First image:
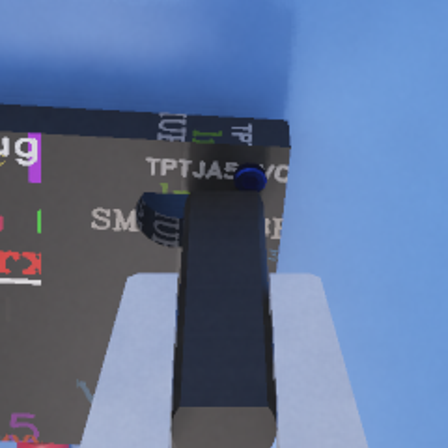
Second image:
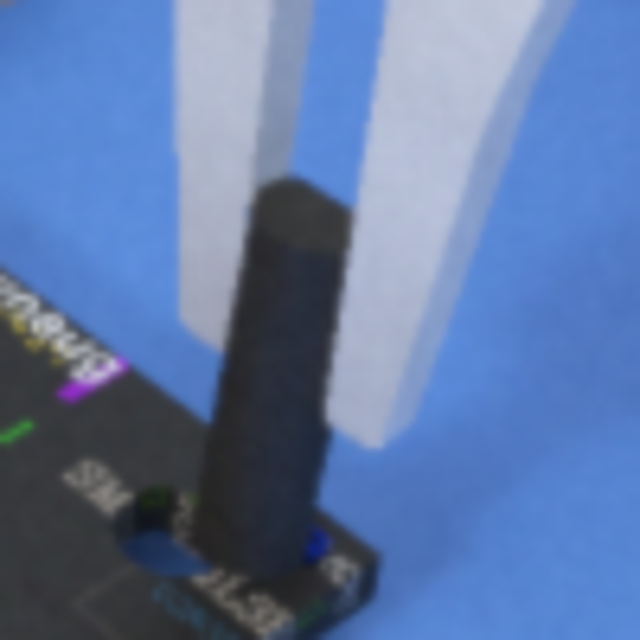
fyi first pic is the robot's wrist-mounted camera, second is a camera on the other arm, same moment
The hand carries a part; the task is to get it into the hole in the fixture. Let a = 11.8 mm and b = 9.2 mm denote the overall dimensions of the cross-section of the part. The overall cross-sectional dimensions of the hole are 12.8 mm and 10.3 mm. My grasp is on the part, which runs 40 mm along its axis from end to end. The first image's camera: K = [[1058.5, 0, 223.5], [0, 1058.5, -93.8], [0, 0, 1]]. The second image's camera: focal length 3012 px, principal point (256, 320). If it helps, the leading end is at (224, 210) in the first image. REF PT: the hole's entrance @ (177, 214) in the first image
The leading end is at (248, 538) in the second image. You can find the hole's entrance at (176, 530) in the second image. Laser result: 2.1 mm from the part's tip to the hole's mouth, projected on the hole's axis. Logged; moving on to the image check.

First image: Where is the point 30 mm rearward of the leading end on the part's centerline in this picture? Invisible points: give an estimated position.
(224, 363)

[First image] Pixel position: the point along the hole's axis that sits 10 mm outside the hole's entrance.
(174, 262)

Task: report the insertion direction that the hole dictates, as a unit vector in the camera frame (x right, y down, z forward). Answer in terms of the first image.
[0.00, -0.42, 0.91]

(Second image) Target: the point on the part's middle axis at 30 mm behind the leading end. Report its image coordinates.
(297, 299)

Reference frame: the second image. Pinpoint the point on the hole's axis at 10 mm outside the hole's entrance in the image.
(185, 458)

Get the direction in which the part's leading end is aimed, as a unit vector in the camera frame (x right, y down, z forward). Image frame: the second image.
[-0.15, 0.78, 0.61]

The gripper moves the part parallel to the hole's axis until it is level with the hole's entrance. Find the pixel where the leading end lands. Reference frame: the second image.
(246, 553)

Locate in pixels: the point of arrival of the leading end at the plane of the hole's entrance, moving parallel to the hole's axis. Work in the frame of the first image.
(224, 201)

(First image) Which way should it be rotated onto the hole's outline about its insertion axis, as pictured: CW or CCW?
CW

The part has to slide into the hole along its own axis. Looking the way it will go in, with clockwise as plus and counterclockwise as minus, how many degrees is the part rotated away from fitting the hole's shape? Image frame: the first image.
-4°

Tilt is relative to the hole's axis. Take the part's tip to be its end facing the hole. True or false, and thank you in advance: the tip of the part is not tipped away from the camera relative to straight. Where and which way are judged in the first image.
False

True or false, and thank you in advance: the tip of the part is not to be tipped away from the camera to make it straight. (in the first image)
True

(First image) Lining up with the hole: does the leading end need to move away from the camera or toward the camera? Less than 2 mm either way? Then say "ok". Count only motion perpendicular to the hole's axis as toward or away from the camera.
Away

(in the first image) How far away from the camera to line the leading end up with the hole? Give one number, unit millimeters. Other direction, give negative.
2.8

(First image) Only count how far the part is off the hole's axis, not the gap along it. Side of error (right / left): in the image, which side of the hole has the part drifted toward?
Right

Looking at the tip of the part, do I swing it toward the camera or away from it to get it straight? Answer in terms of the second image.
Away

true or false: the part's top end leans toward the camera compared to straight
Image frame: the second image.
false

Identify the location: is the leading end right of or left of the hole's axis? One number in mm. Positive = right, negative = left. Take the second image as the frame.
7.1

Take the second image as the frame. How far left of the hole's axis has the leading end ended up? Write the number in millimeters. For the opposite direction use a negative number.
-7.1

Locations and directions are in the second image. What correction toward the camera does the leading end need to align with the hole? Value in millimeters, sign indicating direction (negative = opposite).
-2.0

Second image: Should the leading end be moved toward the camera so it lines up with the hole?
No
